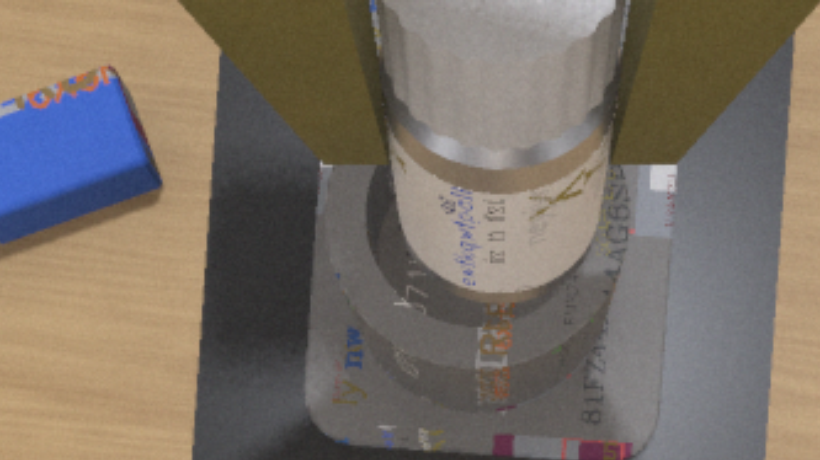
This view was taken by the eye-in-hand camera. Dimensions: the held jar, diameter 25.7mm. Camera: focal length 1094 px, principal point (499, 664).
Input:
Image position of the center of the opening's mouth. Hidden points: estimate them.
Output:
(476, 215)
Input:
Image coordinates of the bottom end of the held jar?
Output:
(499, 222)
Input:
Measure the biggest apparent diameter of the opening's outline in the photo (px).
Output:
223 px
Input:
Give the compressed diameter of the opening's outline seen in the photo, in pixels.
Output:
221 px
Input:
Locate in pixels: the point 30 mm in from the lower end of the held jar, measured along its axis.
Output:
(500, 51)
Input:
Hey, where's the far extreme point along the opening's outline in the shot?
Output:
(473, 103)
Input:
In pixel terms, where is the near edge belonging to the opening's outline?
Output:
(480, 326)
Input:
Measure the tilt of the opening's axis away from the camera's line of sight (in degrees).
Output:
22 degrees
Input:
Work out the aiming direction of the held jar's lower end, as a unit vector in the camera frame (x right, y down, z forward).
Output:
[0.00, 0.20, 0.98]
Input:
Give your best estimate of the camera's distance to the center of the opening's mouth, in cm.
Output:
16.8 cm
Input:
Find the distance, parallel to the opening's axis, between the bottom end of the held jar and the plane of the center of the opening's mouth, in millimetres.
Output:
11.7 mm
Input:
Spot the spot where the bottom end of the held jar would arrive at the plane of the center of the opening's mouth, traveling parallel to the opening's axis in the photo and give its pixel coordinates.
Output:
(499, 255)
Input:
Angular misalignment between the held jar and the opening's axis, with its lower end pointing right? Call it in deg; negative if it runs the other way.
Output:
-1
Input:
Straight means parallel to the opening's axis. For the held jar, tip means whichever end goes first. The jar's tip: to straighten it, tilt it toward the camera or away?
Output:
Away, by 11°.
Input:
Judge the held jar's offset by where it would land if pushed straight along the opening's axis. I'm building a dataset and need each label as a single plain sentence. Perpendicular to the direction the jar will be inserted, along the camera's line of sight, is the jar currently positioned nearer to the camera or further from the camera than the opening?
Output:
It is positioned nearer to the camera.
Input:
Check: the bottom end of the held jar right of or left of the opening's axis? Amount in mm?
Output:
right, 3.0 mm
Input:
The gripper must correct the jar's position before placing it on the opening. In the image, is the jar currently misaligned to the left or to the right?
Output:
To the right
